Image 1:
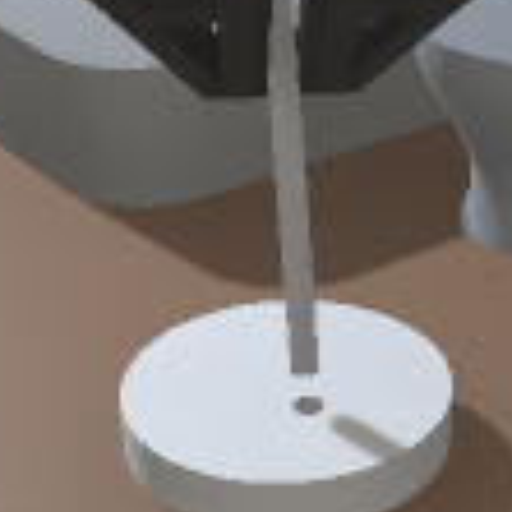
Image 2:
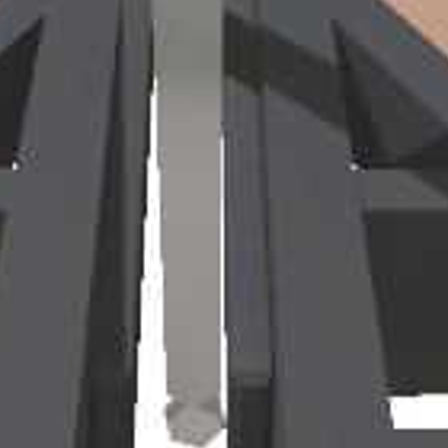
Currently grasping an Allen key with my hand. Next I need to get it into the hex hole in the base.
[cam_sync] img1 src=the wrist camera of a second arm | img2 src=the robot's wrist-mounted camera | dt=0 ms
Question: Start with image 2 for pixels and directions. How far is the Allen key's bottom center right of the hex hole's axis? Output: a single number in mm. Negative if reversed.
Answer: -0.3
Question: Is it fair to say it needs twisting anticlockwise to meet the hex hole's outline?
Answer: Yes
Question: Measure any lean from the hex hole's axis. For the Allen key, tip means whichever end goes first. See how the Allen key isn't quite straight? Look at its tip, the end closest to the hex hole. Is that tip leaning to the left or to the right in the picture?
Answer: Right
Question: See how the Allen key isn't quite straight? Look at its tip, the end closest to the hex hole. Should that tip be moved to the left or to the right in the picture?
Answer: Left
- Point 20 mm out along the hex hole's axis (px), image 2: (202, 308)
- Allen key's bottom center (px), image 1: (305, 371)
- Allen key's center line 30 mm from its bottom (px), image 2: (188, 93)
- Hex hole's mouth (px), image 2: (195, 417)
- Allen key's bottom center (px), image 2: (193, 381)
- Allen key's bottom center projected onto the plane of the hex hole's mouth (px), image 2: (191, 399)
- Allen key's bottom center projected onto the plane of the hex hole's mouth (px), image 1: (306, 400)
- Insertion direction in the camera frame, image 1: [-0.02, 0.85, 0.52]
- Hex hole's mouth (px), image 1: (309, 405)
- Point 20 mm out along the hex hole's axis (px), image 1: (303, 243)
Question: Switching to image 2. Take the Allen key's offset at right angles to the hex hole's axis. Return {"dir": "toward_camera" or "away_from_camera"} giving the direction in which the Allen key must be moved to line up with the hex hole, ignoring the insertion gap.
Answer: {"dir": "toward_camera"}
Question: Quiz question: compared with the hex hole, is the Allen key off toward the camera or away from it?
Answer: Away from it
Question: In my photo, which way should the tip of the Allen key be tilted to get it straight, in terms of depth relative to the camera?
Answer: Away from the camera
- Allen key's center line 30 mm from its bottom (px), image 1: (284, 99)
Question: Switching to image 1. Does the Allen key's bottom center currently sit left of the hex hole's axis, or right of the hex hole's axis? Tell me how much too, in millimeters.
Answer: Left, 0.3 mm
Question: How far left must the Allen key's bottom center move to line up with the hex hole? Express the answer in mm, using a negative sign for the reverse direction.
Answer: -0.3
